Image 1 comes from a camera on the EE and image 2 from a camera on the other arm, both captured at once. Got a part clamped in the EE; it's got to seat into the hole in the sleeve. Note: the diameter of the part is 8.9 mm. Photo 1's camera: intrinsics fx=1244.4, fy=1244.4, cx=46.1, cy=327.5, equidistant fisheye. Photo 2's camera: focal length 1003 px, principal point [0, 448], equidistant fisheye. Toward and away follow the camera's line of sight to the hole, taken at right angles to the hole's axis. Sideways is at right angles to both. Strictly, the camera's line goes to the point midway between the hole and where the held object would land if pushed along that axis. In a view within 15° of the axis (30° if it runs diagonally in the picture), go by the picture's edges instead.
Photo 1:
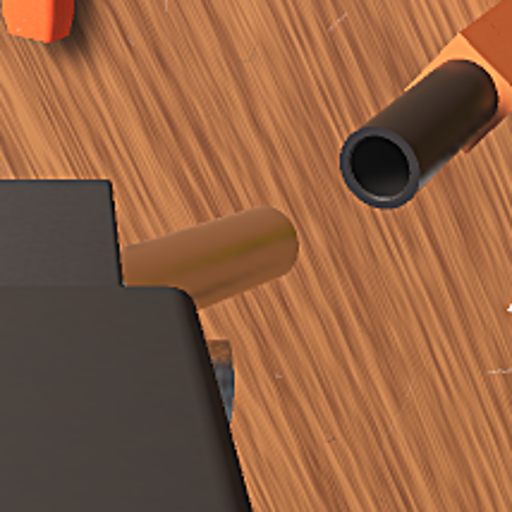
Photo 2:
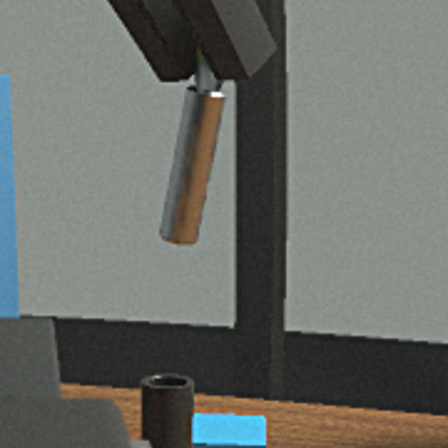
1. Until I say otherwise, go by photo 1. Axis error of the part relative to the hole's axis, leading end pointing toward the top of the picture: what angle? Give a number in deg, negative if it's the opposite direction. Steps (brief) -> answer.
Leading end at [269, 241]
20 mm back along its center line: [176, 274]
If it were straight, that would be at [182, 314]
The difference has a component of 33.7 px toward the top of the picture
At about 9.29 px/mm, that's 33.7 / 9.29 = 3.6 mm
Its tail end leans asin(3.6 / 20) = 10° that way, so its leading end points toward the bottom of the picture
Answer: -10
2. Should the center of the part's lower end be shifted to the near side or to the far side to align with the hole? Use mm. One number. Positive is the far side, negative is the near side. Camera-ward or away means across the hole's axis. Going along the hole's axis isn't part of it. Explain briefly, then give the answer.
Photo 1: leading end at [269, 241], hole at [379, 168]
Photo 2: leading end at [177, 240], hole at [167, 381]
Let g be the gap along the axis, d the offset away from photo 1's camera, and s the offset downward in photo 1
s ≈ -2.0 mm
In photo 1 it looks 15.7 mm out along the axis: 0.53 g + 0.85 d + 0.01 s = 15.7
In photo 2 it looks 31.8 mm out along the axis: 0.96 g + 0.27 d - 0.03 s = 31.8
Solving: g = 33.8 mm, d = -2.6 mm
Answer: 2.6
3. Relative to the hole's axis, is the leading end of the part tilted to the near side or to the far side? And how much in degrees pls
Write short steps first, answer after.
Leading end at [269, 241]
20 mm back along its center line: [176, 274]
If it were straight, that would be at [182, 314]
The difference has a component of 18.0 px to the near side
At about 6.84 px/mm, that's 18.0 / 6.84 = 2.6 mm
Its tail end leans asin(2.6 / 20) = 7° that way, so its leading end points to the far side
Answer: 7° to the far side
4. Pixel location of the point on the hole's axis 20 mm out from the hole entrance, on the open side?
[318, 221]
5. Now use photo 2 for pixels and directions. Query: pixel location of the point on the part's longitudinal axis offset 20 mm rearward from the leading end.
[194, 155]
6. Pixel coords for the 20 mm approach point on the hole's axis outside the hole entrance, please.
[167, 297]
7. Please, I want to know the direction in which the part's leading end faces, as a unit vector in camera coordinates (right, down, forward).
[-0.13, 0.88, 0.46]
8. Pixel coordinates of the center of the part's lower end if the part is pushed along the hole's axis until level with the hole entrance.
[177, 383]
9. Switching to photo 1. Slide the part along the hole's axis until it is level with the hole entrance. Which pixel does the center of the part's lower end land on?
[380, 148]
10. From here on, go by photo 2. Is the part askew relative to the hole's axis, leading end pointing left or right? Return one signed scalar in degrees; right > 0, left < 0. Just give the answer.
-11
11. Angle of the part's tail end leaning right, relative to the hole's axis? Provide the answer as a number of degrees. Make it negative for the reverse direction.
11
